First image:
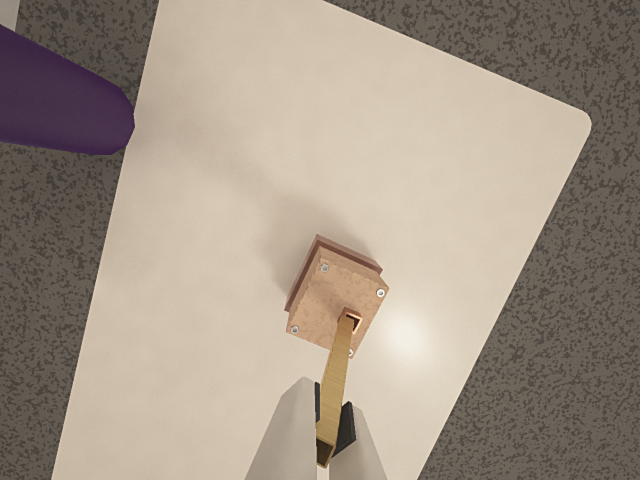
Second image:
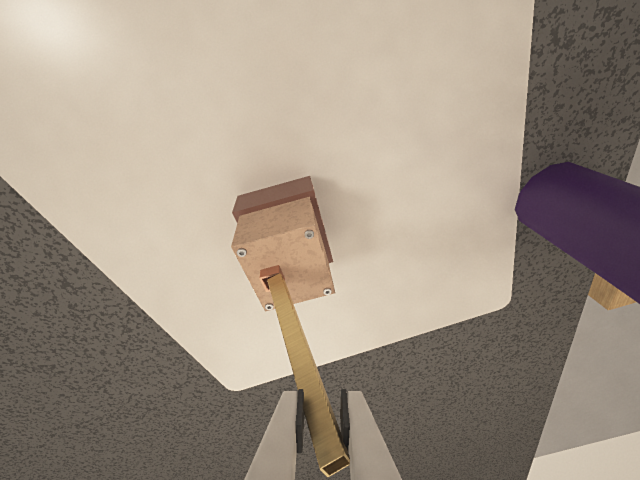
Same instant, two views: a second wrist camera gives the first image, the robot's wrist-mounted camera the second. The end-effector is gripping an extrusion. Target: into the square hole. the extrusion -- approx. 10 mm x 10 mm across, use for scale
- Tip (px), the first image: [345, 323]
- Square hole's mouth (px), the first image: [350, 323]
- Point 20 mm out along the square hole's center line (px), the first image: [354, 337]
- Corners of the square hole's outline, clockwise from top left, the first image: [347, 314], [359, 319], [353, 331], [340, 326]
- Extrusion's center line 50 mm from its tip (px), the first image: [337, 358]
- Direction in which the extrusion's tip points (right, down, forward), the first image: [0.18, -0.10, 0.98]
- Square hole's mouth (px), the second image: [272, 282]
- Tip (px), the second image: [276, 281]
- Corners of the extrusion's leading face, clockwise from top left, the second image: [266, 279], [280, 273], [286, 283], [272, 289]
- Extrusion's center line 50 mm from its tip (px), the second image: [294, 336]
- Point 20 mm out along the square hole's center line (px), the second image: [271, 304]
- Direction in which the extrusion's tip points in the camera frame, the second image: [-0.32, -0.46, 0.83]
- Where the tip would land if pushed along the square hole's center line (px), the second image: [276, 280]
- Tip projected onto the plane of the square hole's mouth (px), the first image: [345, 322]
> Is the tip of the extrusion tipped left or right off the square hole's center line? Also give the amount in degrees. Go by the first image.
Right, 10°
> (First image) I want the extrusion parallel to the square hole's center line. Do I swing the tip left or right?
Left
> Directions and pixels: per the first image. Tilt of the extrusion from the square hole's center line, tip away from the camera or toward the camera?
Away
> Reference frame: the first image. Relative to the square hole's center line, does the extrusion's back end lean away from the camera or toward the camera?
Toward
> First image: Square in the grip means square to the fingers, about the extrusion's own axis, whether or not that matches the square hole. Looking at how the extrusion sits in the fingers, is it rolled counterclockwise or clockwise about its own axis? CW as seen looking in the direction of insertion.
Counterclockwise
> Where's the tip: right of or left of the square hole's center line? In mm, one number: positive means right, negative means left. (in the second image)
3
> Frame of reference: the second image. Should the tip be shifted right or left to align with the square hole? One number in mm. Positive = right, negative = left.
-3
